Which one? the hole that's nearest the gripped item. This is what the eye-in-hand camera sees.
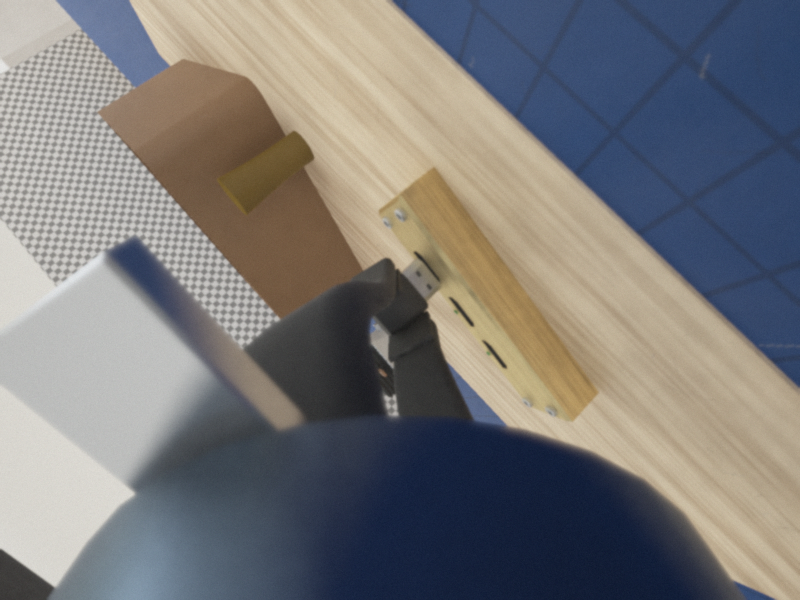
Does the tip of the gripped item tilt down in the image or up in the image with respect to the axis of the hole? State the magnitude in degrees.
Up, 2°
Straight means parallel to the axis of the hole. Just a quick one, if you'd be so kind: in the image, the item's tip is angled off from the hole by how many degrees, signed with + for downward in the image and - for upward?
-2°
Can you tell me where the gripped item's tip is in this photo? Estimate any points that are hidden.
(429, 272)
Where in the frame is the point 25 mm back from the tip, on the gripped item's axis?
(380, 319)
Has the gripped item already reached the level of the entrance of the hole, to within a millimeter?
Yes
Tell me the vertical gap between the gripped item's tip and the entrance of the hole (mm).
0.7 mm
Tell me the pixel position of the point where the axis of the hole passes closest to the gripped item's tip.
(426, 268)
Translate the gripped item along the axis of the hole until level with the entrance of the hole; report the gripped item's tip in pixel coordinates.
(431, 271)
